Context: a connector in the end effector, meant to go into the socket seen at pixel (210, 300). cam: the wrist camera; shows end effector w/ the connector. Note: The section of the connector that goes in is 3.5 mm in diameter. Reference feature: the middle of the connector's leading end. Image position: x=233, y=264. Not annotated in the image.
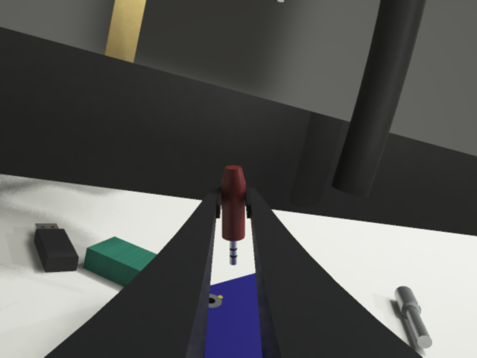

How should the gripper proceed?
Swing the connector's back end 8.4° right, pivoting on its tip. Move the connector 7.3 mm left and 23.9 mm closer to the camera. Then slide it straight in.
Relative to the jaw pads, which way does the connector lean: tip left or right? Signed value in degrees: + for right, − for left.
0.0
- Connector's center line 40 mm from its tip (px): x=233, y=180
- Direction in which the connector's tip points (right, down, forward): [0.00, 0.96, 0.28]
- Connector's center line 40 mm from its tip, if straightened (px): x=247, y=181
